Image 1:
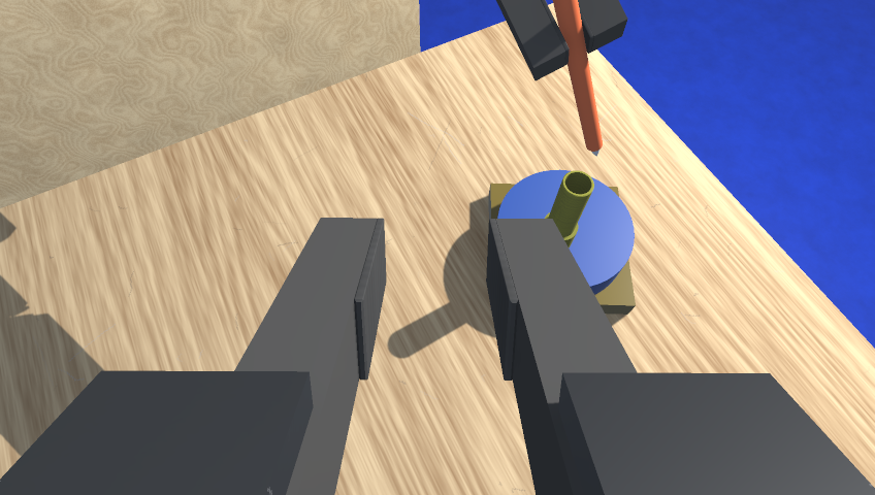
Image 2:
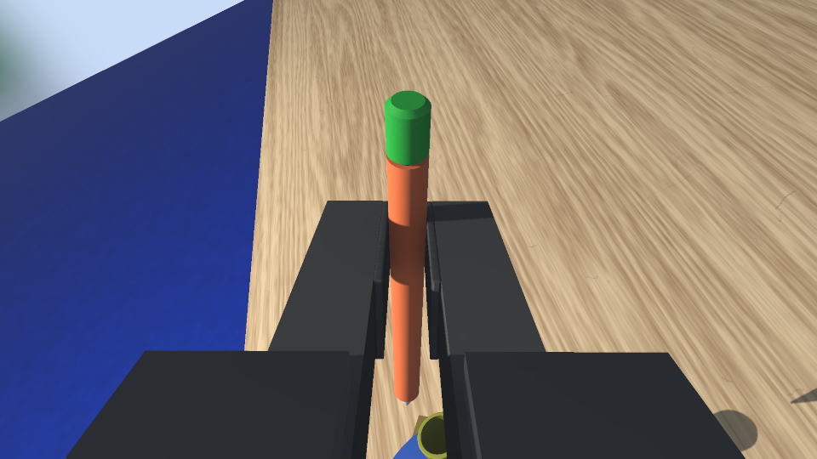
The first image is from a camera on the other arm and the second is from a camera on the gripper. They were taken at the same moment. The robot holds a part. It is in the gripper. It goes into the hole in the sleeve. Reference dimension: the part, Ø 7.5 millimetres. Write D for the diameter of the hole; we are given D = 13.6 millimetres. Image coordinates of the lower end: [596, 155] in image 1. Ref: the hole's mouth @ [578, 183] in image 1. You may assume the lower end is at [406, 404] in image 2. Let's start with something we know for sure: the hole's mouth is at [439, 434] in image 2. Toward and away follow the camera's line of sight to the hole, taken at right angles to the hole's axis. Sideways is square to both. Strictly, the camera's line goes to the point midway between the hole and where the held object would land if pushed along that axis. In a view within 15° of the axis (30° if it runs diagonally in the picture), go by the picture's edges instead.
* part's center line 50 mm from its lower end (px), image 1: [583, 90]
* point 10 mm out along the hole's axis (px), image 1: [583, 171]
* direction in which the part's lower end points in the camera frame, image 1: [0.36, 0.37, 0.86]
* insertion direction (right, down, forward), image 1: [-0.01, 0.46, 0.89]
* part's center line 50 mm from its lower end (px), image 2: [407, 317]
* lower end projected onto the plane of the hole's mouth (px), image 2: [430, 433]
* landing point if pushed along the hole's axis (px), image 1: [584, 182]
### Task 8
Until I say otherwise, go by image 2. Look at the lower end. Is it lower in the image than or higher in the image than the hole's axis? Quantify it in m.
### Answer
higher, 0.001 m
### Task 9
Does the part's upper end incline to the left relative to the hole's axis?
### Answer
no
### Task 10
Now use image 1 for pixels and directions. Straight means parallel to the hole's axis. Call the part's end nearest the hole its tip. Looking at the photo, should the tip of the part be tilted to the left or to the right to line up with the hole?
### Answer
To the left.
